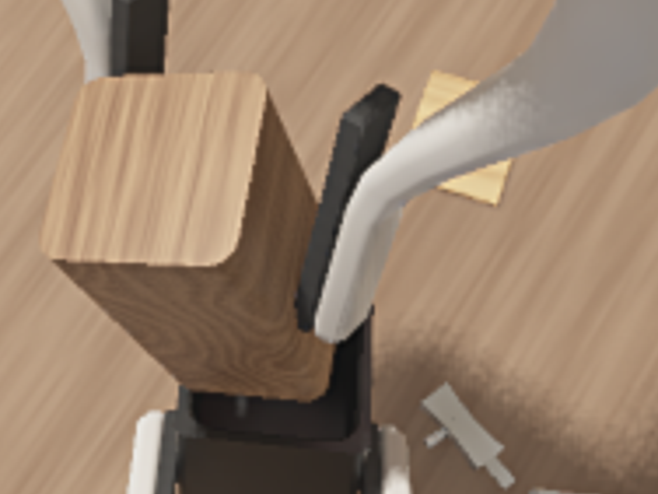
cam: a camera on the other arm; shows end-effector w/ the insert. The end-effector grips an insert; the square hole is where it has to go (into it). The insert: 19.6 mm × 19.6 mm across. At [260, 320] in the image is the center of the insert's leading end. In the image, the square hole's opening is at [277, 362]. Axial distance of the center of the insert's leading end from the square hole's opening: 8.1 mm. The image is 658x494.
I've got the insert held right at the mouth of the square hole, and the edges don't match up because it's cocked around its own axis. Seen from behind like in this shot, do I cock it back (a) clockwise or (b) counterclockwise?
b
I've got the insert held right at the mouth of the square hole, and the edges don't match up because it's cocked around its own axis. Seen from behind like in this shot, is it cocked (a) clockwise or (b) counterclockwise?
a
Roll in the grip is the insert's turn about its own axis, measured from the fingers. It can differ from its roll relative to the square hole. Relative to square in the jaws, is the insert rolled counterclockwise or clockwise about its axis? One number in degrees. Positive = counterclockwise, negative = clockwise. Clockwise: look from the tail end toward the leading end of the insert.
27
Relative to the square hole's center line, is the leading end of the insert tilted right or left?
Right
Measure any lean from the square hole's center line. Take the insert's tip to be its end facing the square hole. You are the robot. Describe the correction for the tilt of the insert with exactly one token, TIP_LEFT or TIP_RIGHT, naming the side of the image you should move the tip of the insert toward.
TIP_LEFT
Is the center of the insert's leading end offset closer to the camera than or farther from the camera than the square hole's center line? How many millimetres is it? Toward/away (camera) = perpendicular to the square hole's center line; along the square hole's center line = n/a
Farther, 0.7 mm
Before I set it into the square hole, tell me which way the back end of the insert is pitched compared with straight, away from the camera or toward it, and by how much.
Toward the camera by 14°
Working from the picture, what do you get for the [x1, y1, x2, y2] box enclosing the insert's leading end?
[172, 247, 348, 402]
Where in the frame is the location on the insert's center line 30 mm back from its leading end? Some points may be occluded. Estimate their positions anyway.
[180, 208]
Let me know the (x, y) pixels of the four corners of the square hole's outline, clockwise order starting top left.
[206, 292], [360, 305], [355, 440], [188, 423]
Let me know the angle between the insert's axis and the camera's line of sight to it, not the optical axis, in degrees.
27°
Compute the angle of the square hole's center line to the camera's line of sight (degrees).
33°
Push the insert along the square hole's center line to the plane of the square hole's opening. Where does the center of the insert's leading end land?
[257, 356]
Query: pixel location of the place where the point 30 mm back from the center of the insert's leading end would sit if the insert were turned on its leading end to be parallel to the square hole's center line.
[270, 147]
